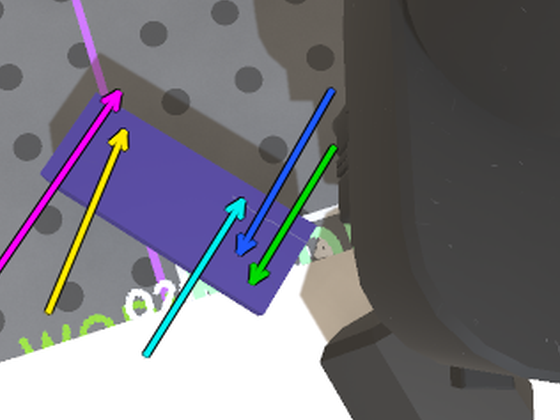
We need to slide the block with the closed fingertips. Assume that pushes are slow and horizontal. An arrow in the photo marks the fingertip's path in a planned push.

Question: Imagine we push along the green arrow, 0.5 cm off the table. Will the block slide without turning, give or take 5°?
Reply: No.

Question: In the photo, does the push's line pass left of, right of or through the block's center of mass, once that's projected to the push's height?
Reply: Right of it

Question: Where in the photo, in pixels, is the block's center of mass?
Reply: (178, 206)

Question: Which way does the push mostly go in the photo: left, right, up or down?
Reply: down
